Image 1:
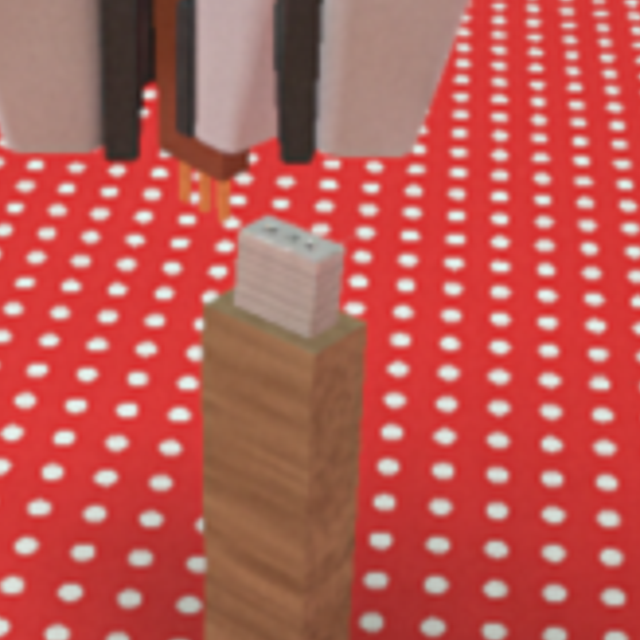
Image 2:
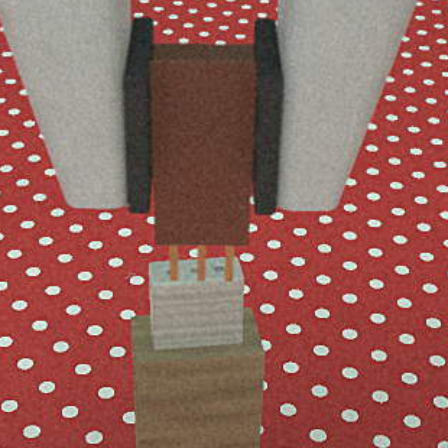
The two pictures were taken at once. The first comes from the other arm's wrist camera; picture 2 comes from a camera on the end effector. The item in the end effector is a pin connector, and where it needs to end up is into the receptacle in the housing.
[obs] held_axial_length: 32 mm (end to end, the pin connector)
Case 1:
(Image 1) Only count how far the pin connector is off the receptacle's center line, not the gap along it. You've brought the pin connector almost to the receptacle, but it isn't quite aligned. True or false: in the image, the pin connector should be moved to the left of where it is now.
False
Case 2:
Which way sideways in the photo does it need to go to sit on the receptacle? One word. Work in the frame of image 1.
right
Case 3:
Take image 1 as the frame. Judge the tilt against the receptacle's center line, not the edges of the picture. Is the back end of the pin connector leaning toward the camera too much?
Yes
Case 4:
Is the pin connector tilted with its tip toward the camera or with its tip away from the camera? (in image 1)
It's tilted 5° with its tip away from the camera.
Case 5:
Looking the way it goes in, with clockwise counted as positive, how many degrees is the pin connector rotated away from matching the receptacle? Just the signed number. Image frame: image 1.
+8
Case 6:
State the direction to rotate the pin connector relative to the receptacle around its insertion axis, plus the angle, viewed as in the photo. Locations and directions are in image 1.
counterclockwise, 8°
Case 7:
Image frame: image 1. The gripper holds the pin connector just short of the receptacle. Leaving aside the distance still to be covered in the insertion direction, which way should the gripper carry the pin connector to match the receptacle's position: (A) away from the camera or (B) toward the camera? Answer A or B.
A
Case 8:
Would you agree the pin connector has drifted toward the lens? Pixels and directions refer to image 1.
Yes
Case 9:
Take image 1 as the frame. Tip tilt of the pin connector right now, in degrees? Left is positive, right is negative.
-4°
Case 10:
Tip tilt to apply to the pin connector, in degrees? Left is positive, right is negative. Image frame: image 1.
+4°
